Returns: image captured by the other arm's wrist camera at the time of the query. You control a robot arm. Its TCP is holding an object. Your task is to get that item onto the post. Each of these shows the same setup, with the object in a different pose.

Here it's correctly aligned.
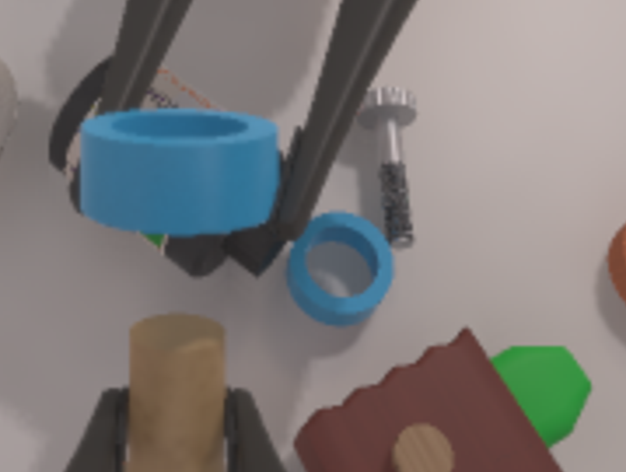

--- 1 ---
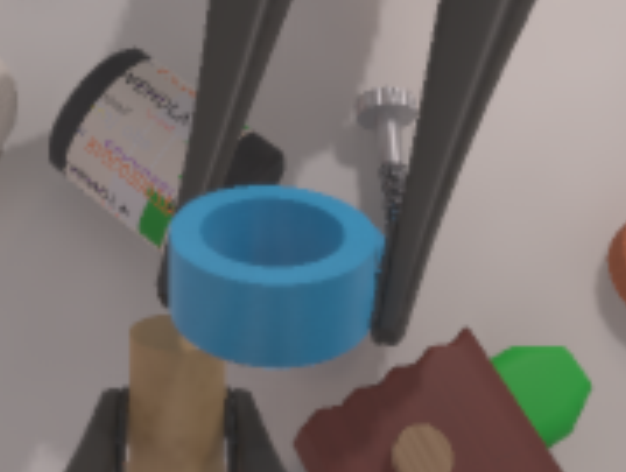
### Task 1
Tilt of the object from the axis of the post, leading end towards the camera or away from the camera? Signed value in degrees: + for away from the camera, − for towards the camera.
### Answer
11
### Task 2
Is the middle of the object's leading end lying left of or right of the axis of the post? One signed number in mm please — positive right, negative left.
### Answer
14
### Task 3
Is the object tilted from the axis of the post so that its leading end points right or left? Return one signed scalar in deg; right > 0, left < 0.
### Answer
0
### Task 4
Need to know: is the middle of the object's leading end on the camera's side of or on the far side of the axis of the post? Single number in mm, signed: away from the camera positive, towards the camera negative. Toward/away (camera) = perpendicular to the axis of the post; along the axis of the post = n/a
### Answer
-5
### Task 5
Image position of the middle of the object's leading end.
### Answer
(270, 307)

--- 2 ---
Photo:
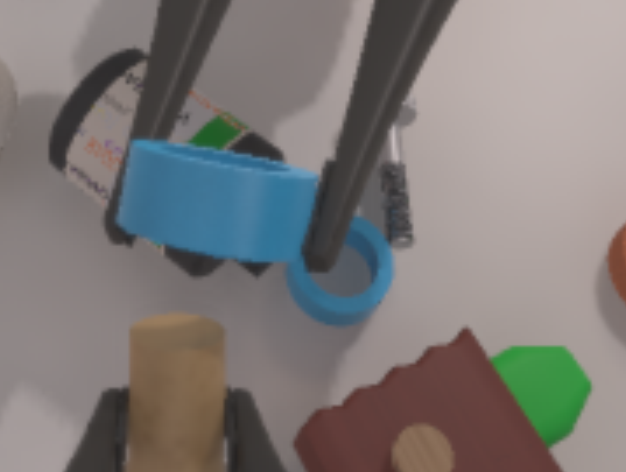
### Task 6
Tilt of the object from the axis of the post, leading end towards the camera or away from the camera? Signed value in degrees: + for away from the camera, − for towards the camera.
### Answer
-7
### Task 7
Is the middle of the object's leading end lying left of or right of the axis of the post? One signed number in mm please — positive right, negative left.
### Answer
5
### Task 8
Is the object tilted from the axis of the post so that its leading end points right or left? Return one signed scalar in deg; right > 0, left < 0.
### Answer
-9
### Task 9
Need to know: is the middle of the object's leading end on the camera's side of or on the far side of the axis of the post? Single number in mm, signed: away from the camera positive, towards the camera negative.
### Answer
4
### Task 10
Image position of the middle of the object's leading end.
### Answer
(210, 238)

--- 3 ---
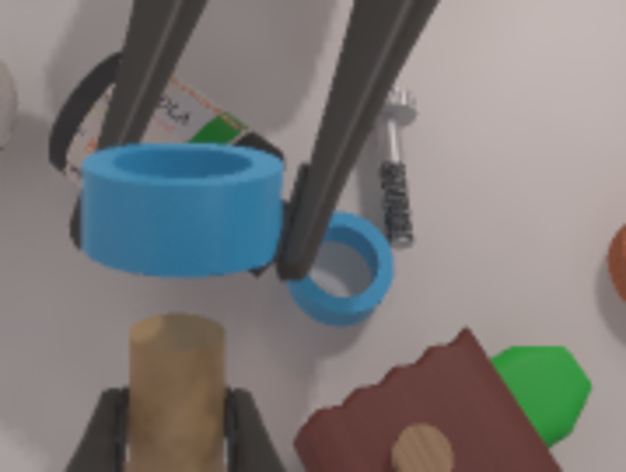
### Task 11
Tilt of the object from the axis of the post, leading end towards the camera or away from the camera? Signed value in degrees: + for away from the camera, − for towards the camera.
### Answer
0
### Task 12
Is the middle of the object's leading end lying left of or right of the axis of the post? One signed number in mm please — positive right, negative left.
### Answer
0
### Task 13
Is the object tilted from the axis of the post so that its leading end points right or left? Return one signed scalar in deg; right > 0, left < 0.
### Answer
0
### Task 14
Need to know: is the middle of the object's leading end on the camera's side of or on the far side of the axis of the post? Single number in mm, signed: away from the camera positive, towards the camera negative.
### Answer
-3
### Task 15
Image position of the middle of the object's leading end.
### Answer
(181, 245)

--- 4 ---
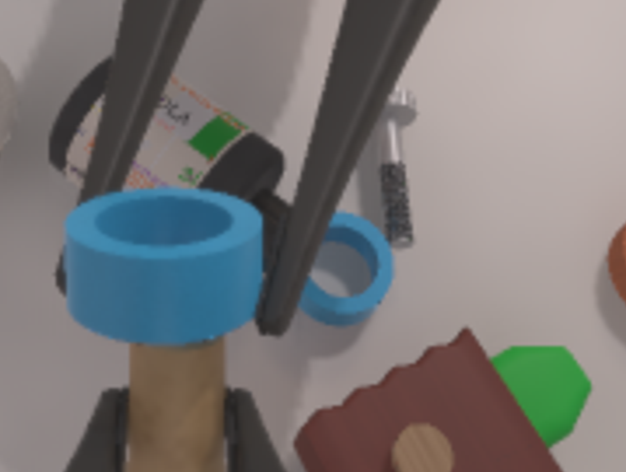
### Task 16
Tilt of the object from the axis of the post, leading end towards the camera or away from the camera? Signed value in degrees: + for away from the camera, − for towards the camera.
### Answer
5
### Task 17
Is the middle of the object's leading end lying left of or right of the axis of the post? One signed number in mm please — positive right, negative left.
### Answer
-2
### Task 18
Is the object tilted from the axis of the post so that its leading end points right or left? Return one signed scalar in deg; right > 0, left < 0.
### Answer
1
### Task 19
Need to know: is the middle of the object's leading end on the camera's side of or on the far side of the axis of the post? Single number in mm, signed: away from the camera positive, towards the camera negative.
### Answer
0
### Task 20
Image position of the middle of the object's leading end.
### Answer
(164, 298)
